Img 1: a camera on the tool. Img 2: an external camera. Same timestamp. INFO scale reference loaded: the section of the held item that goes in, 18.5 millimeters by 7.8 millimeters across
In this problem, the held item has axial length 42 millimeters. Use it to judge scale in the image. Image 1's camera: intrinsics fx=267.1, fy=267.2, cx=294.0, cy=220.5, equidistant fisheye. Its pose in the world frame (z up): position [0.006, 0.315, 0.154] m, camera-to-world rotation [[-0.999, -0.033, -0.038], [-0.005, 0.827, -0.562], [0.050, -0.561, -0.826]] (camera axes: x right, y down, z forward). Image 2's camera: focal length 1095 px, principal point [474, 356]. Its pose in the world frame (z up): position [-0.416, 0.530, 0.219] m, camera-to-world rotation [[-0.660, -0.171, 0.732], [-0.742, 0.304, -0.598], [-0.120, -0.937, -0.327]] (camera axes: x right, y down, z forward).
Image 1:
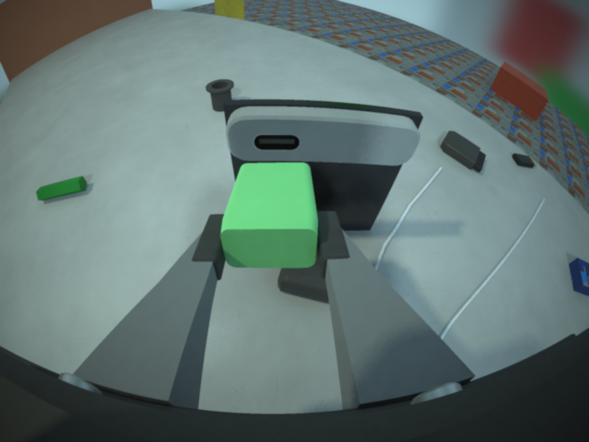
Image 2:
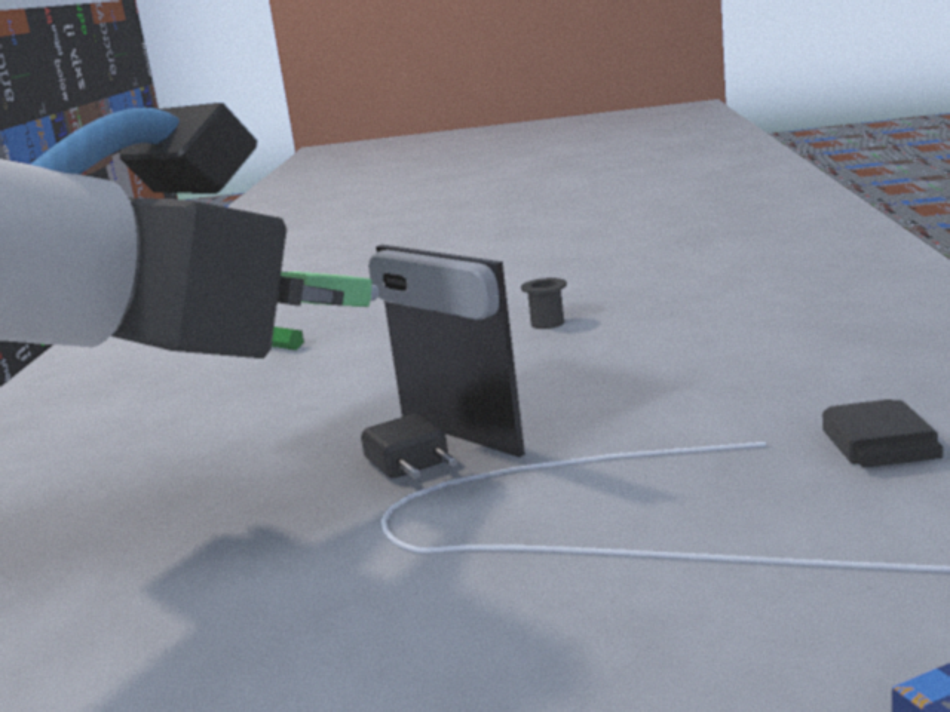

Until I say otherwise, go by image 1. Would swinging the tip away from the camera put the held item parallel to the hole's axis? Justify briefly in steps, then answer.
If it were straight, the held item would be seen about 45° from end-on
It's seen about 27° from end-on
Its tail end leans 45 - 27 = 18° toward the camera, so its tip points away from the camera
So: No
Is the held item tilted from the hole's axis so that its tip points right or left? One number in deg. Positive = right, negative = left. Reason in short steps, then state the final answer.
Tip at [276, 172]
30 mm back along its center line: [271, 219]
If it were straight, that would be at [274, 242]
The difference has a component of 3.2 px left
At about 3.39 px/mm, that's 3.2 / 3.39 = 0.9 mm
Its tail end leans asin(0.9 / 30) = 2° that way, so its tip points right
So: 2
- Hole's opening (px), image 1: [276, 142]
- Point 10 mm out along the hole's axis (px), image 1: [276, 158]
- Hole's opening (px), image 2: [395, 282]
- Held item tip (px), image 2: [367, 292]
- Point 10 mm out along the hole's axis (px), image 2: [379, 287]
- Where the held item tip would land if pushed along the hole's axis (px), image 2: [395, 282]
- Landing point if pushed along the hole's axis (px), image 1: [277, 142]
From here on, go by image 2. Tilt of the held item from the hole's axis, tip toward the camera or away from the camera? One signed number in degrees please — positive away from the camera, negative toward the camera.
5
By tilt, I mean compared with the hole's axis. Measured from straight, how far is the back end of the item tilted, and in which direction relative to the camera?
5°, toward the camera
